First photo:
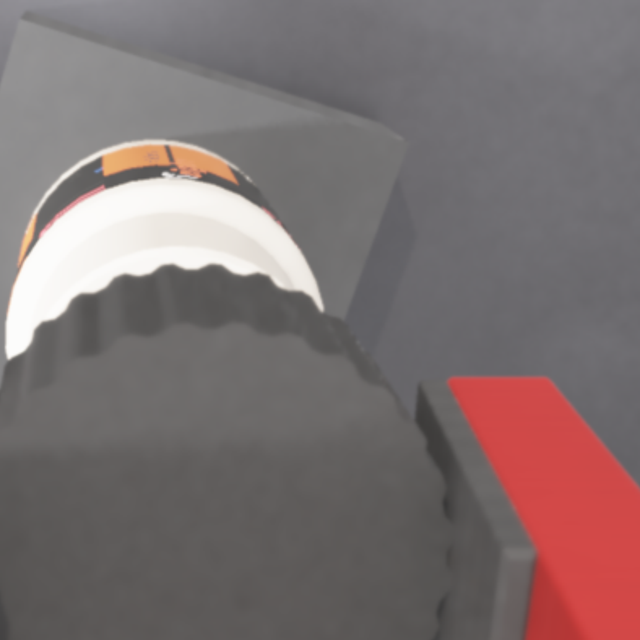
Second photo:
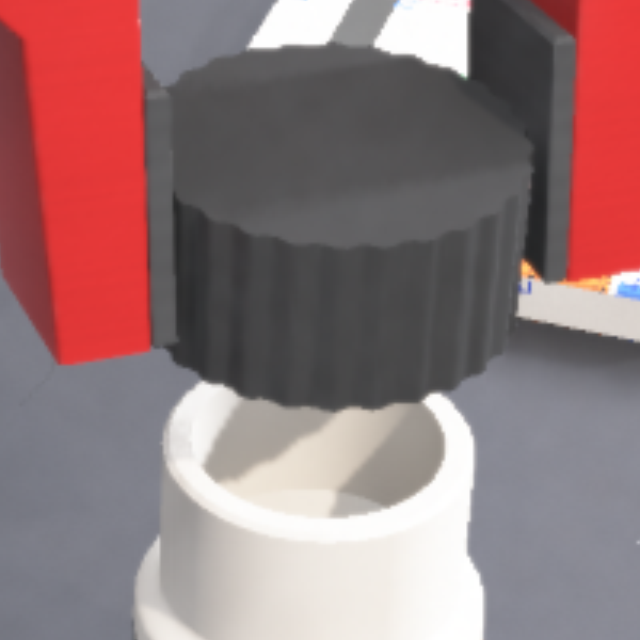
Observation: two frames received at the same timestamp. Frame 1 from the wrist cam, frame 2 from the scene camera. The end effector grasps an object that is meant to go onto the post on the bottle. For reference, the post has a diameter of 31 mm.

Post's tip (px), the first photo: [177, 401]
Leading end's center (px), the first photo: [189, 467]
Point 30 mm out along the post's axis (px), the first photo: [201, 532]
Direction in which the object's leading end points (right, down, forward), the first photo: [-0.02, -0.23, 0.97]
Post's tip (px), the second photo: [319, 439]
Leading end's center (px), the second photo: [327, 299]
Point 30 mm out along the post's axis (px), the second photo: [334, 183]
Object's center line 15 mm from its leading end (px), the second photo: [335, 166]
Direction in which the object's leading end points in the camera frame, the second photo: [-0.08, 0.80, 0.59]
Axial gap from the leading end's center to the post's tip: 16.9 mm
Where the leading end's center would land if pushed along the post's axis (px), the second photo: [319, 439]
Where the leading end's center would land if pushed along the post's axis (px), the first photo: [177, 401]
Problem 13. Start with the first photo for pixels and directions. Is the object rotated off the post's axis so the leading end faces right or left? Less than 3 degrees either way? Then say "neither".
neither
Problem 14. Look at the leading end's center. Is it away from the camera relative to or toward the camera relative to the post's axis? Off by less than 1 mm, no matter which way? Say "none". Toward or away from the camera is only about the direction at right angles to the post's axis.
none
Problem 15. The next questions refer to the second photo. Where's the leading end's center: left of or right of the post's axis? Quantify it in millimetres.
0.0 mm
